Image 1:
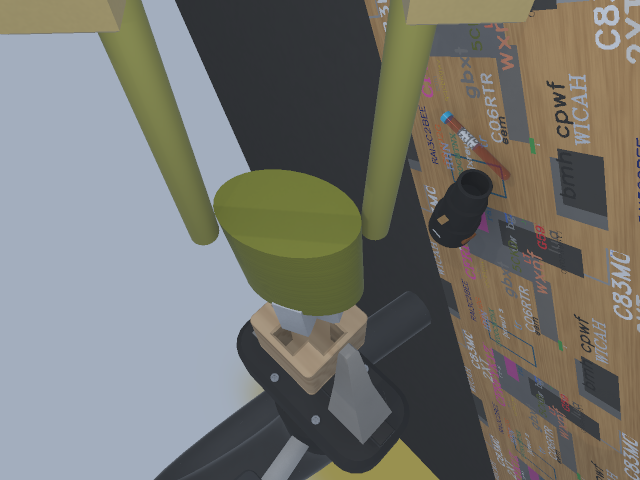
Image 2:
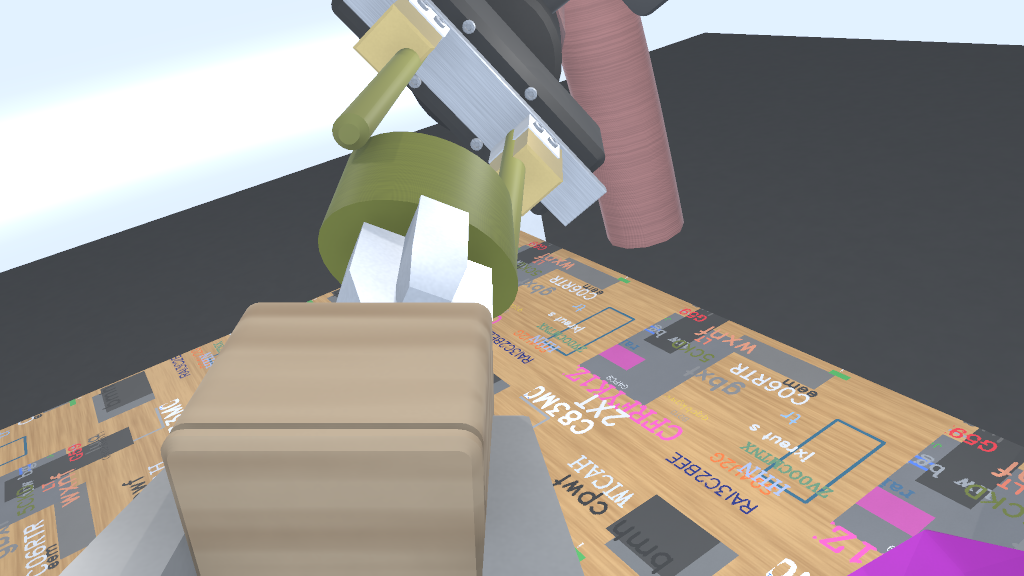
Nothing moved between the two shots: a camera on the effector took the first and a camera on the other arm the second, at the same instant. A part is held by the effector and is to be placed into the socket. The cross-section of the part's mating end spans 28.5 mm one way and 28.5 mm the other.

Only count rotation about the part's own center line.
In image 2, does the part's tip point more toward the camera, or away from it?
toward
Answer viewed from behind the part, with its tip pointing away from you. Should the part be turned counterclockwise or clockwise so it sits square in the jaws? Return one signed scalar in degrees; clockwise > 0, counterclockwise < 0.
-23
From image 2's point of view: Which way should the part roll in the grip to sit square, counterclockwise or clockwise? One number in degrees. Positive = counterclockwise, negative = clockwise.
-23
